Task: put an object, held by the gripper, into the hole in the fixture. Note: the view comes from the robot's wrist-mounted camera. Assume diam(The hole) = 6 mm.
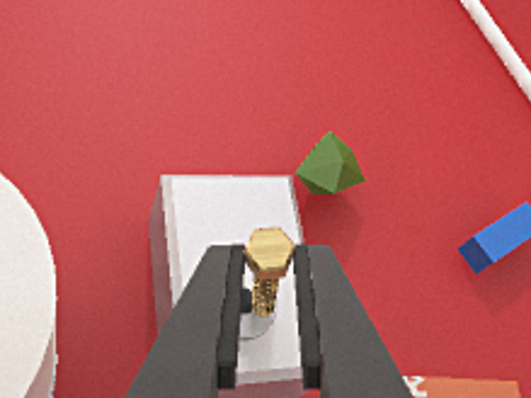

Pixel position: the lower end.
(263, 305)
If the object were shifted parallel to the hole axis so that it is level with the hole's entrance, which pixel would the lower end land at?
(261, 307)
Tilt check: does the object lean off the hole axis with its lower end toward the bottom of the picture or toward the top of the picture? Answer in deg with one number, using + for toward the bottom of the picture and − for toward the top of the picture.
-3
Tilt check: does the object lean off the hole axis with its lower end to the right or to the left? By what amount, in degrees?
right, 14°
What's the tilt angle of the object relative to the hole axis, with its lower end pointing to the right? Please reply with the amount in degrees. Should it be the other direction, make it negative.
14
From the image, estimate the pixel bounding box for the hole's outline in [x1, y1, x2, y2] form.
[228, 287, 256, 314]
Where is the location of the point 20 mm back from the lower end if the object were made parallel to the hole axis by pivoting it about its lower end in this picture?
(292, 270)
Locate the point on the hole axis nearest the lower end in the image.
(244, 298)
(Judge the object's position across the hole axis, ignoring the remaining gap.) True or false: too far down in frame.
True
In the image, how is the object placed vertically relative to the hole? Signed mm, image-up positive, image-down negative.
-1.2 mm
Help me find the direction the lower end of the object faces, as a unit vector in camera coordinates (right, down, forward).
[-0.04, 0.46, 0.89]
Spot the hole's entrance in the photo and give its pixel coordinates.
(242, 300)
